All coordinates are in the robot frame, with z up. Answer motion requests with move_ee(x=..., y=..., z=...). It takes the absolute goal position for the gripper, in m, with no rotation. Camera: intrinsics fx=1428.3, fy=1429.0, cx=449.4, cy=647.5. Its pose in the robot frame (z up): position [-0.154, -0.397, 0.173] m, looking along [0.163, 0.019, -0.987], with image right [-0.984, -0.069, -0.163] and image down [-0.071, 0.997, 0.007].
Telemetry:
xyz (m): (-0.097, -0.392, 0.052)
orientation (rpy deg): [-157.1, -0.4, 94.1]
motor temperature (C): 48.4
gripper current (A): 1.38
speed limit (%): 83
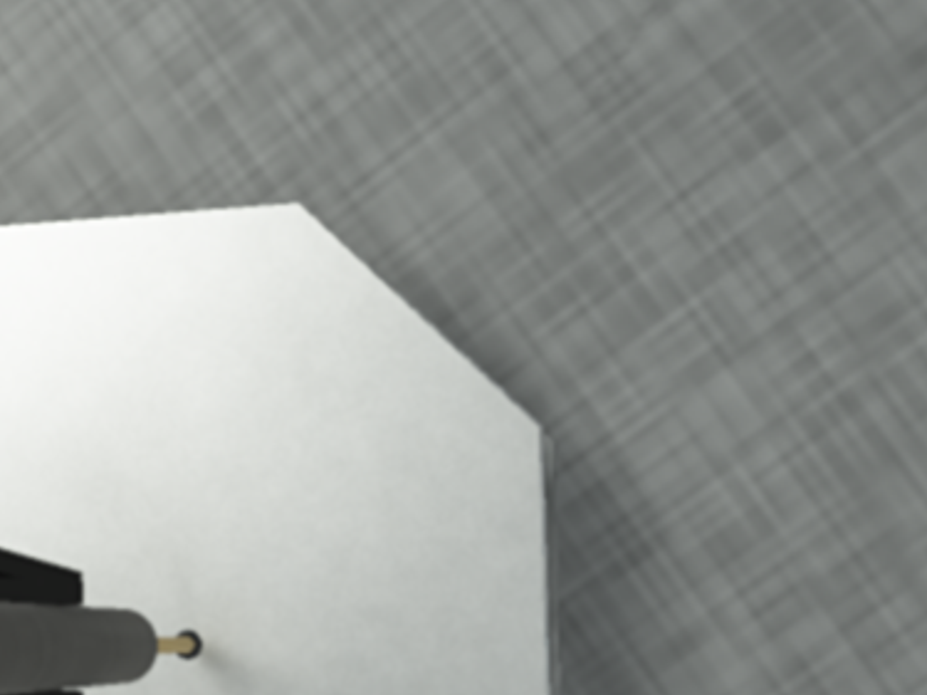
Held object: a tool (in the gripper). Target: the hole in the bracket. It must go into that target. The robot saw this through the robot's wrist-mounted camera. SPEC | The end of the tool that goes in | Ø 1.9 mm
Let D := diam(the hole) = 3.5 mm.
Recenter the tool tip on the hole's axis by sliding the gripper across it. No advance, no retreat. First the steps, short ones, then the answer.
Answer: Now at (-0.097, -0.392, 0.052)
Move by (0.001, 0.000, 0.000)
x: -0.097 + 0.001 = -0.096
y: -0.392 + 0.000 = -0.392
z: 0.052 + 0.000 = 0.052
=> move_ee(x=-0.096, y=-0.392, z=0.052)
